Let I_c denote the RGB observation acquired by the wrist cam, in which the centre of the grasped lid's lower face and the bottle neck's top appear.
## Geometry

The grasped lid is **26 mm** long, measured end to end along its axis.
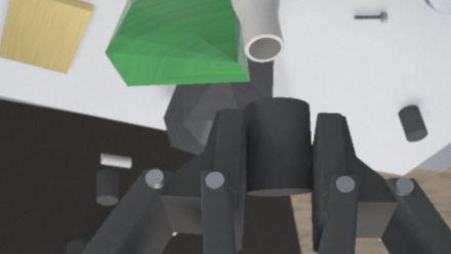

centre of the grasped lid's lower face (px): (277, 106)
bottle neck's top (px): (264, 48)
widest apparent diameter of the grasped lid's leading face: 65 px
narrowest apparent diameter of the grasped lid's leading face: 18 px
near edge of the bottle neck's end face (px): (262, 35)
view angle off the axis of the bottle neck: 47°
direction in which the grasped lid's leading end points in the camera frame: [-0.05, -0.97, 0.22]
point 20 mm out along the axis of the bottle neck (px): (273, 95)
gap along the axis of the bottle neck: 27.0 mm
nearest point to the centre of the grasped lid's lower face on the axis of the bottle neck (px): (276, 113)
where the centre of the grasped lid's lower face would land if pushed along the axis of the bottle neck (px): (265, 41)
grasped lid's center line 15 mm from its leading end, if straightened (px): (285, 149)
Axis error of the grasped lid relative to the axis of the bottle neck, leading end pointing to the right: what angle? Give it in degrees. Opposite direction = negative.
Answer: 8
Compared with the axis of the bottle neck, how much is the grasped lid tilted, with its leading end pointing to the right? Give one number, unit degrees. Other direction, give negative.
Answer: 8
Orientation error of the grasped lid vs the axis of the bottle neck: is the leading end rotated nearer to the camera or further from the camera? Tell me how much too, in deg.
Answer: 19° nearer
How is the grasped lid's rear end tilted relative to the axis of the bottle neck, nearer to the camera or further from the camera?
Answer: further
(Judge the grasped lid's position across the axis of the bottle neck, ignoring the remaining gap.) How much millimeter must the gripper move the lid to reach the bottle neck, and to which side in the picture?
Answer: 0.6 mm to the left
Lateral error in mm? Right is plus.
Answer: 0.6 mm
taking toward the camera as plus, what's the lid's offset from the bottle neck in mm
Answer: +3.6 mm
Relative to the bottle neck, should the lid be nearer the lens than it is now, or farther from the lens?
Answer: Farther
